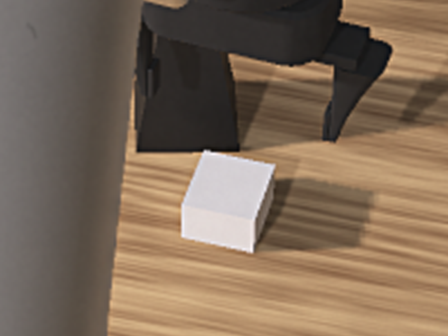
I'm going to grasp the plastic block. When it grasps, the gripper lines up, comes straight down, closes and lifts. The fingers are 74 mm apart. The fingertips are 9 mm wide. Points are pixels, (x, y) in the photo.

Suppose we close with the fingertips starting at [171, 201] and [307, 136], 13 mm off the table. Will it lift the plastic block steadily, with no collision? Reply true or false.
false
